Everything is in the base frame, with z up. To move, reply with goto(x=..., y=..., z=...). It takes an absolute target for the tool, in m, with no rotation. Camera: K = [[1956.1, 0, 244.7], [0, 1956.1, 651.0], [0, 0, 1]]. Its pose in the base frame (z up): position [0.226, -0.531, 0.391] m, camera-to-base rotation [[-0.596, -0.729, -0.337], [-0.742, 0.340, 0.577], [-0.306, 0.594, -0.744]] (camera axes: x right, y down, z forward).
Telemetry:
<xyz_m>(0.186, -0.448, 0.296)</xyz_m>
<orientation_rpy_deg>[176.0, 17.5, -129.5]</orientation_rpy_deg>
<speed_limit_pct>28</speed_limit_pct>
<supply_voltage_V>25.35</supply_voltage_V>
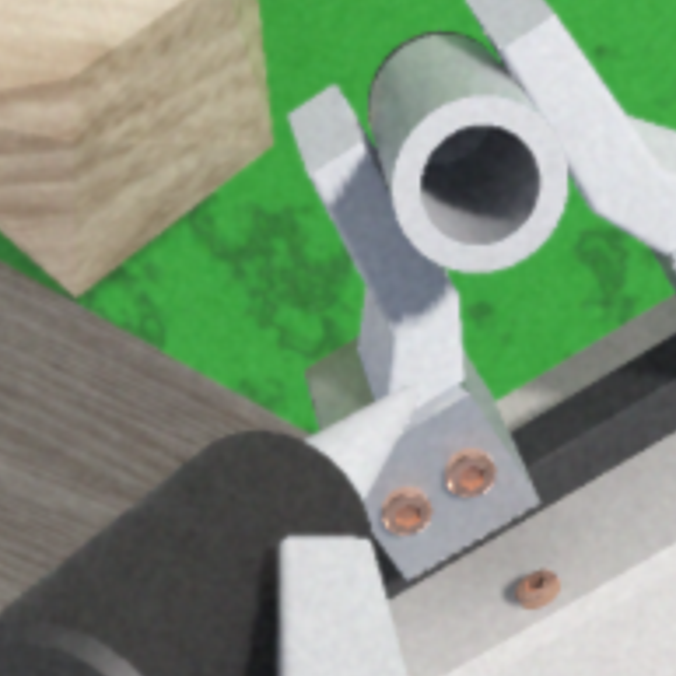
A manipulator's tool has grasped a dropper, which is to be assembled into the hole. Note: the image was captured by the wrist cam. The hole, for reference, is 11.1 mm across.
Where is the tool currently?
(0.186, -0.448, 0.296)
